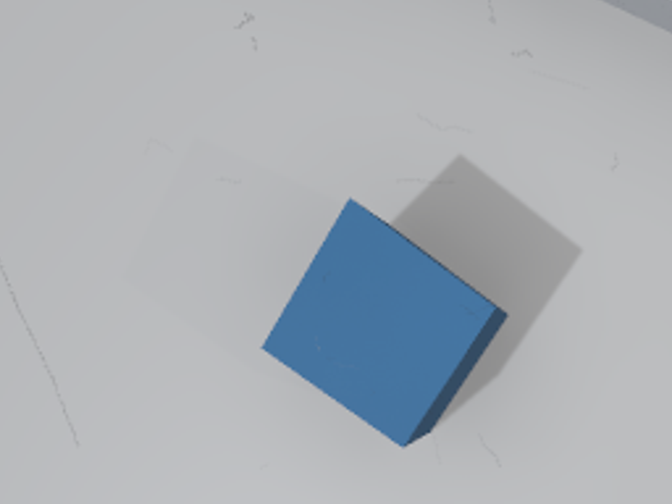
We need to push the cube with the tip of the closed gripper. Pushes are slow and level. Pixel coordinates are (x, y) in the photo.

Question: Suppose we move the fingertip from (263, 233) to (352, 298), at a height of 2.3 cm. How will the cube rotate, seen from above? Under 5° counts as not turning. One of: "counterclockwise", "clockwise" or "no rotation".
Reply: no rotation
